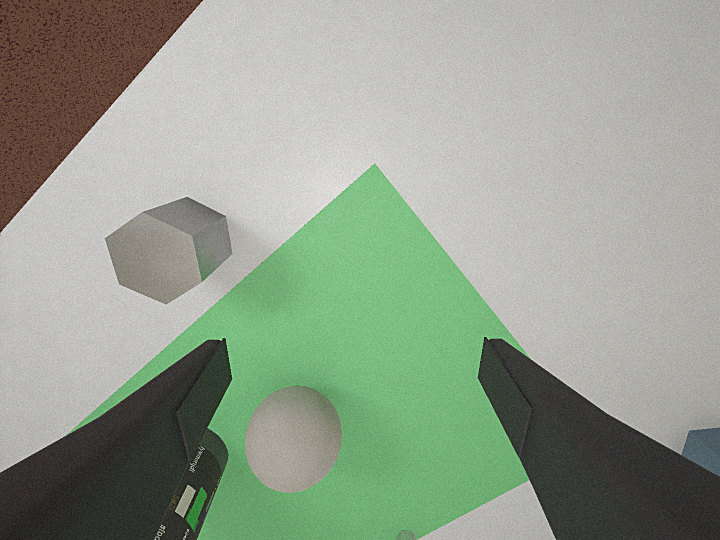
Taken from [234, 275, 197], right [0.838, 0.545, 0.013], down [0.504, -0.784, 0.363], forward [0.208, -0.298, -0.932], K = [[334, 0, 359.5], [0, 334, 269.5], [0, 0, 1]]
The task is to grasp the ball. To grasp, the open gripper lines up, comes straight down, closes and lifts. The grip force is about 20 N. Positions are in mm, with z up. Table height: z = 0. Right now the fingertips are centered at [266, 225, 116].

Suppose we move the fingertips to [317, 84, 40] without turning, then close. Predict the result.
It slips out of the fingers as they lift.
